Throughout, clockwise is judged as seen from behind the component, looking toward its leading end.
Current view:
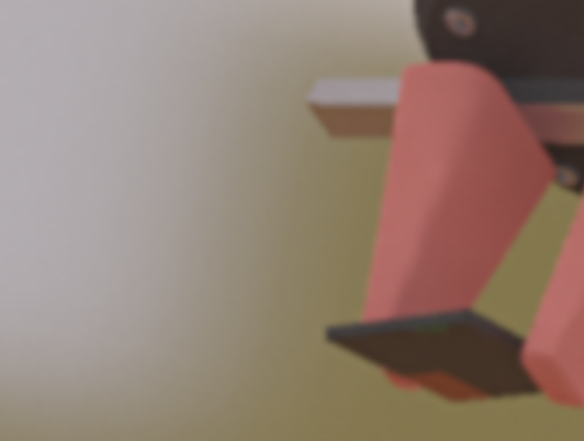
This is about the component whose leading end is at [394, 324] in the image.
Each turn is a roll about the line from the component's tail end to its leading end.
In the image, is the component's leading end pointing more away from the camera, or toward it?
toward
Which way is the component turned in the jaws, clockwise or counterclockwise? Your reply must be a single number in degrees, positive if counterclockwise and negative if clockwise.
-10
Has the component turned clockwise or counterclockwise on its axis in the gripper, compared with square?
clockwise
